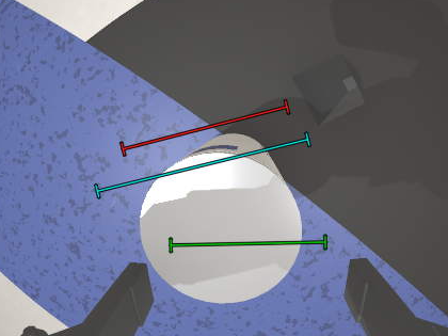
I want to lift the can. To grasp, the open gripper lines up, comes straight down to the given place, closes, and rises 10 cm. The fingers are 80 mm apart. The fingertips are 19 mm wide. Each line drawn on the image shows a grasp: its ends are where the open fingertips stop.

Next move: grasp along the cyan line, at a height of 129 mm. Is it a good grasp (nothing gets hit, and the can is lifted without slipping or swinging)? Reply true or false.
false
